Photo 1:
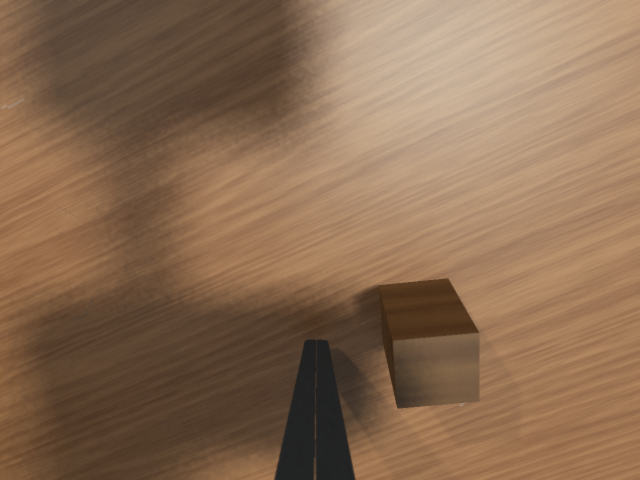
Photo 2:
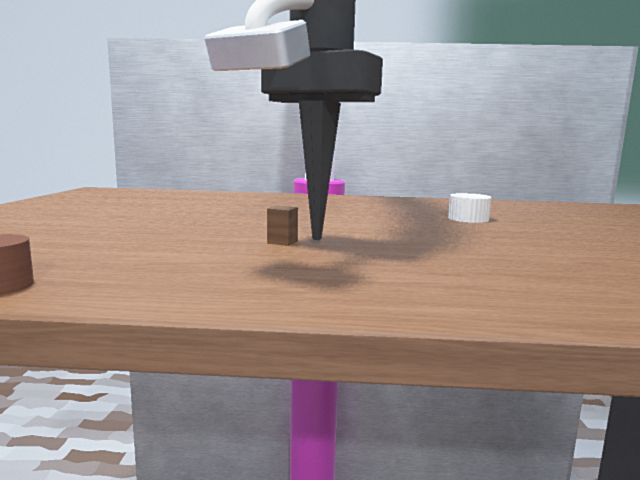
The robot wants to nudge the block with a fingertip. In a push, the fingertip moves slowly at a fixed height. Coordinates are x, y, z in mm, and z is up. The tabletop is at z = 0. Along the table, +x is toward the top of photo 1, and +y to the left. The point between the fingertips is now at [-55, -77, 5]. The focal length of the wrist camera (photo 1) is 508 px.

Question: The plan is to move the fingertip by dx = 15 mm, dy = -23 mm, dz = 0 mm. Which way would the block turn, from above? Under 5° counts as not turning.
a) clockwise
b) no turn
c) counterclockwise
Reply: a
